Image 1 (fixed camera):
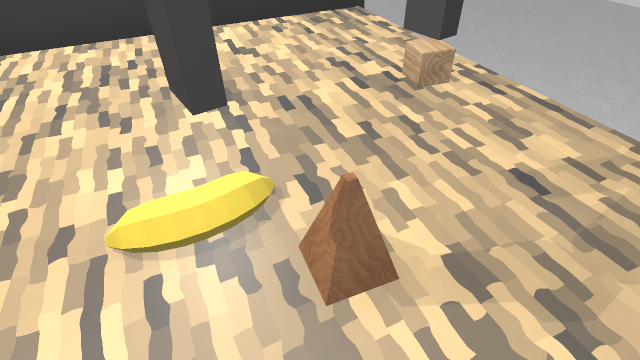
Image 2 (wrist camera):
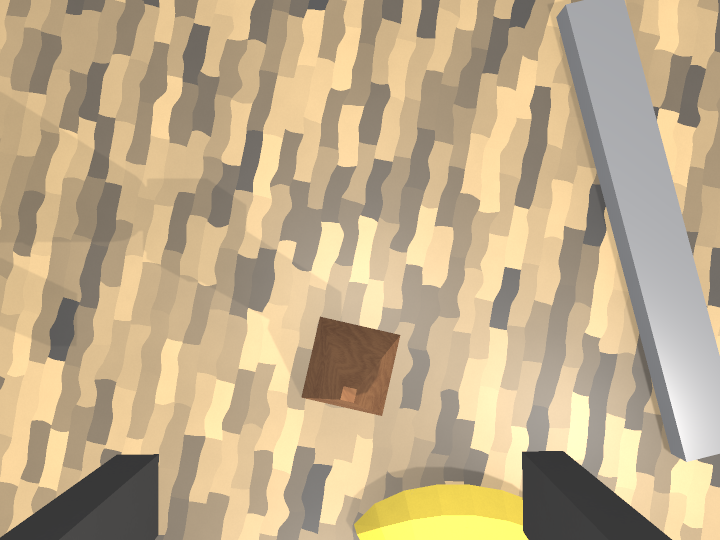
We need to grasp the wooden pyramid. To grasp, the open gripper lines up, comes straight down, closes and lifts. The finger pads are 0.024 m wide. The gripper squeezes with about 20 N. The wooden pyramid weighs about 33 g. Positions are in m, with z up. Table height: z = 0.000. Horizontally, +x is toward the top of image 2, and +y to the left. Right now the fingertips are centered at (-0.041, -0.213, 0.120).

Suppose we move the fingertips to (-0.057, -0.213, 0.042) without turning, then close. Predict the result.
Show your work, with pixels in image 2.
Open fingertips: (230, 453) and (463, 451)
Their height above the table: 0.042 m
Way in: clear.
Between the pads: nothing. They close 0.008 m to the side of it.
Answer: The fingers miss it, and close on air.

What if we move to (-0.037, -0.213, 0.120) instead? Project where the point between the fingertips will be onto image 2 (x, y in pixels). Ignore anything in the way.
(341, 481)

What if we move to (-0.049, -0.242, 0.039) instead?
(409, 433)
